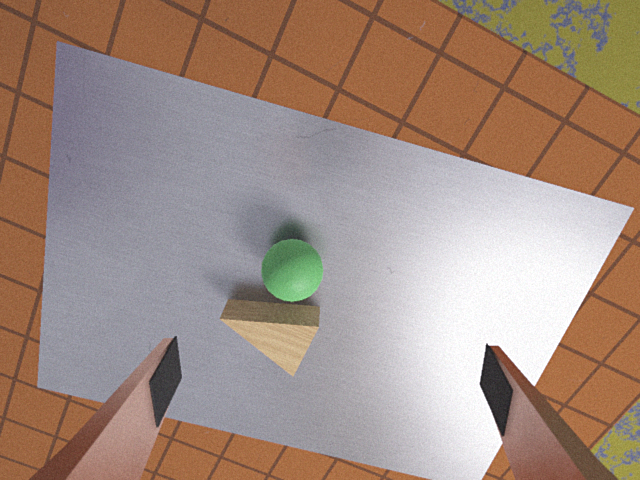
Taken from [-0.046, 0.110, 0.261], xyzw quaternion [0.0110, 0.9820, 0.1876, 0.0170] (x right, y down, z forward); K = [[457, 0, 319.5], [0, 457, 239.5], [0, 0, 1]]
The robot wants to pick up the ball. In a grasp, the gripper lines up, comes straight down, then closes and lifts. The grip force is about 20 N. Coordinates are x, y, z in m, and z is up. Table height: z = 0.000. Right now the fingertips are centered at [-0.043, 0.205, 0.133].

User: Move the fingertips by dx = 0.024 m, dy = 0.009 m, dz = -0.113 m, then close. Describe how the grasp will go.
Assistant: It's held firmly, and lifts cleanly.
